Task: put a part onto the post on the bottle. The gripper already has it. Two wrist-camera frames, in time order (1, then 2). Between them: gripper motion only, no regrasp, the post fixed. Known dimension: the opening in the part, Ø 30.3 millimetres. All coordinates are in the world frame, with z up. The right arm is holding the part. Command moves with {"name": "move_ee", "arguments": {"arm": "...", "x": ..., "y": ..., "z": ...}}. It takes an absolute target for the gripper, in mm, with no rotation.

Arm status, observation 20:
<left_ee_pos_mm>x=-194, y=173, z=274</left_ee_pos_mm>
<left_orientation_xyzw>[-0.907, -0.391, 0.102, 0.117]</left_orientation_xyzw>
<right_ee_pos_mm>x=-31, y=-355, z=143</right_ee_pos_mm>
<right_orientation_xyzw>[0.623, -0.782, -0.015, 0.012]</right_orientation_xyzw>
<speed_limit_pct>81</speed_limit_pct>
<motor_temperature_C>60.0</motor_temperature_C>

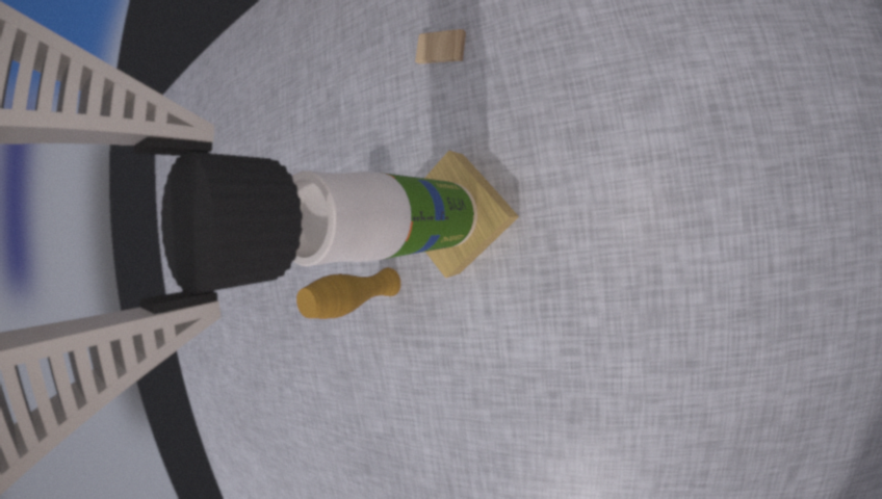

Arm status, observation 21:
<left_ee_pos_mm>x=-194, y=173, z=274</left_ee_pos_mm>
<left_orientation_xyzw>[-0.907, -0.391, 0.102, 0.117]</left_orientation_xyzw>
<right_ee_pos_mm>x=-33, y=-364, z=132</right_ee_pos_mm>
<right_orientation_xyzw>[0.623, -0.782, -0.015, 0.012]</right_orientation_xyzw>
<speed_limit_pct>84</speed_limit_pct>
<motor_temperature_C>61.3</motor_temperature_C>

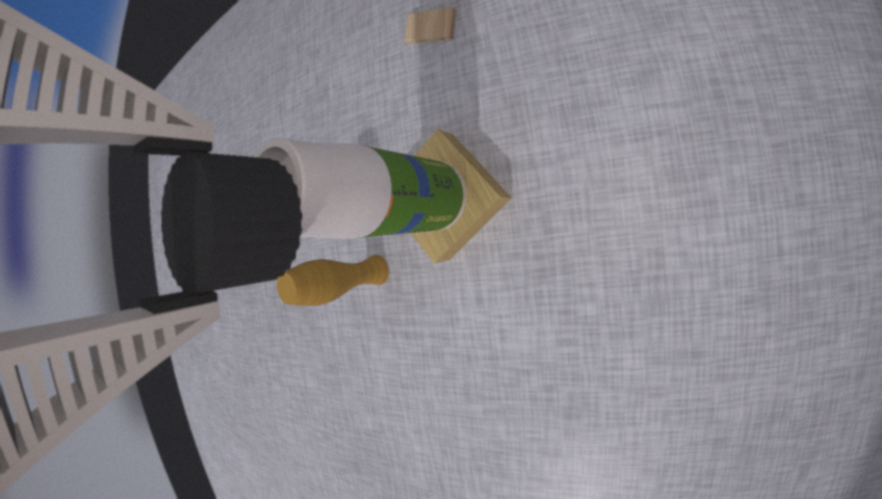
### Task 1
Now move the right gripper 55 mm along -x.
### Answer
{"name": "move_ee", "arguments": {"arm": "right", "x": -88, "y": -364, "z": 132}}
